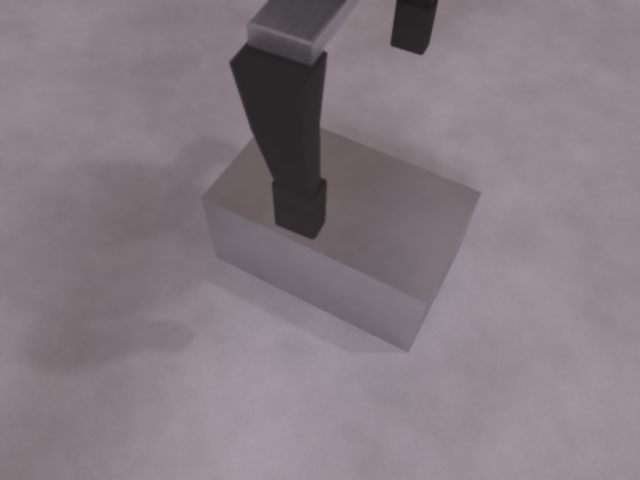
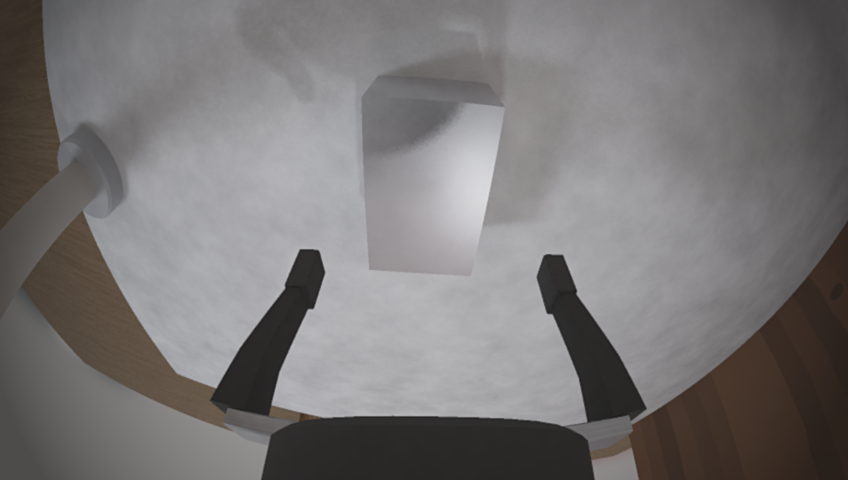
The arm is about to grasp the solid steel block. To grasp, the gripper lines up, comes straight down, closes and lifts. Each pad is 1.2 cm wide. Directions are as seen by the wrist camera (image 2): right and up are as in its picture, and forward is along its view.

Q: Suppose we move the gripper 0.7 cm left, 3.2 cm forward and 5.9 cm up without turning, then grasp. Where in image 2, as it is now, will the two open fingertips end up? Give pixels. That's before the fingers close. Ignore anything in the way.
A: (331, 146) and (503, 148)

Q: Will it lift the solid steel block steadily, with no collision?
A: No.

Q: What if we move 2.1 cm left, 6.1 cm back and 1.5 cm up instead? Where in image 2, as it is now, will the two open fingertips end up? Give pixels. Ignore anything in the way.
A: (186, 219) and (543, 224)

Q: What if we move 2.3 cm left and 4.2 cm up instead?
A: (277, 165) and (486, 164)
